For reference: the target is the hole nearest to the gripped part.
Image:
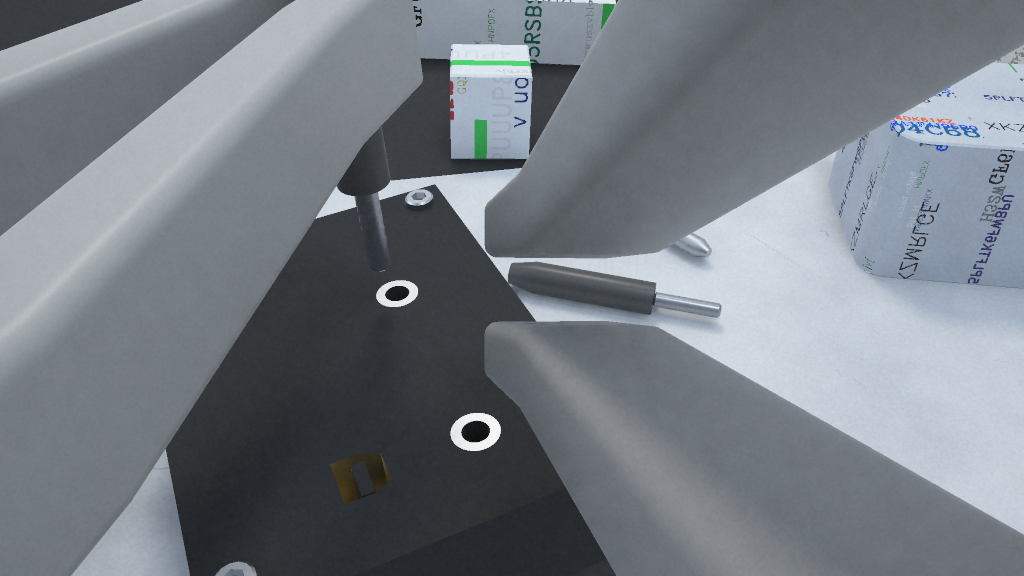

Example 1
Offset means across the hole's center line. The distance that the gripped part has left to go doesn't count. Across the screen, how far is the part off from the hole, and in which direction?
2 mm to the left
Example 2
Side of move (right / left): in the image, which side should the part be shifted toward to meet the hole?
Right
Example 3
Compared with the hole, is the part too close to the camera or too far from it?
Too close
